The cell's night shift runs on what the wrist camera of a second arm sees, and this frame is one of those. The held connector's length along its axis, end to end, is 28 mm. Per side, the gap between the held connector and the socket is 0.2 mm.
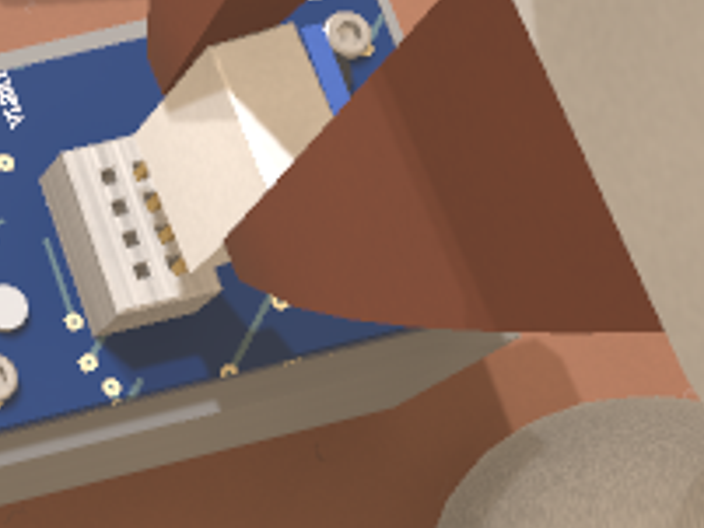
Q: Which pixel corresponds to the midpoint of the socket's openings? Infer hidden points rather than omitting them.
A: (142, 219)
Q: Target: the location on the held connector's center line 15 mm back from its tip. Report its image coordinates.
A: (228, 163)
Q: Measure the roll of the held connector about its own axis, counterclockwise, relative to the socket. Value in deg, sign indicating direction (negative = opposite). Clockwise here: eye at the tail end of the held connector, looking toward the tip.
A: 3
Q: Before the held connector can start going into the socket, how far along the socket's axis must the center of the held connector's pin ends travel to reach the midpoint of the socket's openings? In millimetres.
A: 2.2 mm
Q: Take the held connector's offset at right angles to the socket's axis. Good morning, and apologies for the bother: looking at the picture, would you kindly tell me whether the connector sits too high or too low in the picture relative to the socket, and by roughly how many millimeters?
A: Too low, by 0.7 mm
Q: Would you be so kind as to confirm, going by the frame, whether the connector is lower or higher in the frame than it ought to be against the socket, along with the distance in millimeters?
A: Lower, 0.7 mm
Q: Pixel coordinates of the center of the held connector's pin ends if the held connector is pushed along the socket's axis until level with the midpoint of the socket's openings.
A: (167, 225)
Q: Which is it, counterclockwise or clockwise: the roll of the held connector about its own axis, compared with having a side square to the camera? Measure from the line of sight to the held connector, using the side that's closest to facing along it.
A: clockwise
